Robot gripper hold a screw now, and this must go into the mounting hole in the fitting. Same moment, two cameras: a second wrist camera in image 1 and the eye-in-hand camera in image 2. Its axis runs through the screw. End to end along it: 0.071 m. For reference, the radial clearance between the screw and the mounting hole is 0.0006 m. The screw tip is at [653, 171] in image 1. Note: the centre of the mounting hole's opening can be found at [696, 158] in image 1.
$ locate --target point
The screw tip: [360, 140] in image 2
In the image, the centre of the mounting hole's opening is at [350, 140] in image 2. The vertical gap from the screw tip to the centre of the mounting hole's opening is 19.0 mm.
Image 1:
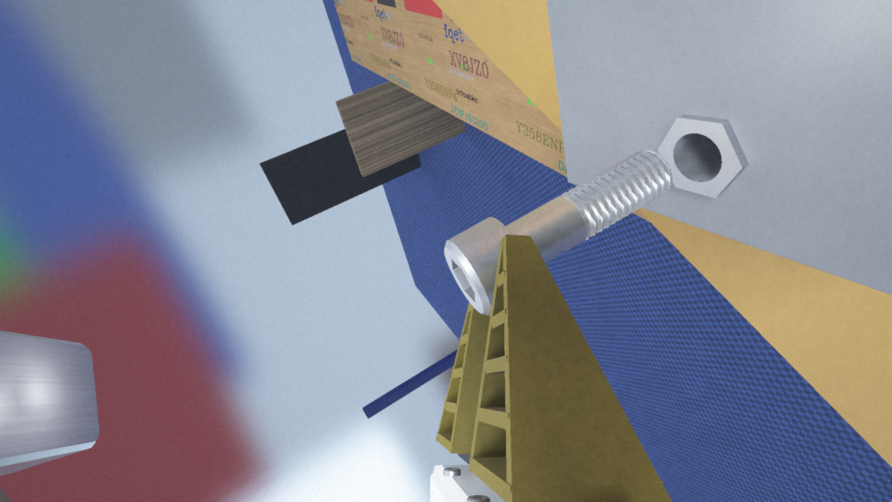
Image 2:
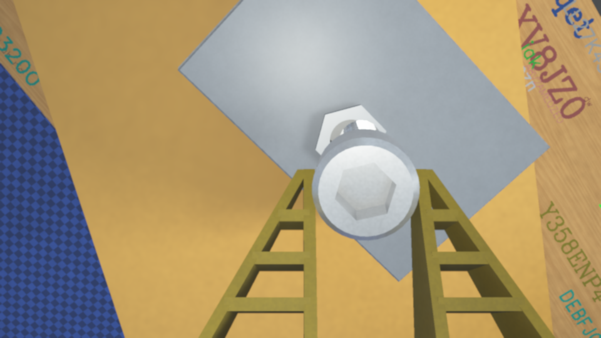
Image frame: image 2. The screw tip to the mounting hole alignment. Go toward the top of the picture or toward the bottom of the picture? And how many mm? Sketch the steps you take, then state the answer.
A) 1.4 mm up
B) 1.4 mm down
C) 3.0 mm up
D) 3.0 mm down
Tip at [360, 140], mounting hole at [350, 140]
Gap along the axis ≈ 19.0 mm
Pushed straight in, it lands at [354, 133]
Its miss has a component of 7.3 px toward the top of the picture
Scale that way ≈ 2.42 px/mm
Offset = 7.3 / 2.42 = 3.0 mm
=> D
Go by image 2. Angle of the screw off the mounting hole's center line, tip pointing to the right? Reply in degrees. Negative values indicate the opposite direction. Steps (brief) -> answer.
Tip at [360, 140]
50 mm back along its center line: [363, 171]
If it were straight, that would be at [382, 172]
The difference has a component of 19.2 px to the left
At about 3.71 px/mm, that's 19.2 / 3.71 = 5.2 mm
Its back end leans asin(5.2 / 50) = 6° that way, so its tip points to the right
=> +6
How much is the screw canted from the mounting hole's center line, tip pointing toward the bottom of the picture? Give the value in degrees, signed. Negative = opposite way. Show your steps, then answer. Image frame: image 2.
Tip at [360, 140]
50 mm back along its center line: [363, 171]
If it were straight, that would be at [382, 172]
The difference has a component of 0.3 px toward the top of the picture
At about 3.61 px/mm, that's 0.3 / 3.61 = 0.1 mm
Its back end leans asin(0.1 / 50) = 0° that way
=> 0
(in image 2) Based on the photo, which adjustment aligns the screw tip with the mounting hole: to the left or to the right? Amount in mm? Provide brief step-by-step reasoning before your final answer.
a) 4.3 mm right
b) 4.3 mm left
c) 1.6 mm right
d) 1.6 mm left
Tip at [360, 140], mounting hole at [350, 140]
Gap along the axis ≈ 19.0 mm
Pushed straight in, it lands at [354, 133]
Its miss has a component of 3.9 px to the right
Scale that way ≈ 2.45 px/mm
Offset = 3.9 / 2.45 = 1.6 mm
=> d
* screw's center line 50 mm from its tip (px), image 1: [522, 246]
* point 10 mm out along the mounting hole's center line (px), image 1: [675, 170]
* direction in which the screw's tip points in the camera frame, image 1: [0.86, -0.48, 0.18]
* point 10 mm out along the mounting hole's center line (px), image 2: [353, 144]
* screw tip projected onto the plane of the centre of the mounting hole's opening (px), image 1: [694, 148]
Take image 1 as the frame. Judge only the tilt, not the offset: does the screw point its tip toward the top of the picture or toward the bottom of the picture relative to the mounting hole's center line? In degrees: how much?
up, 1°
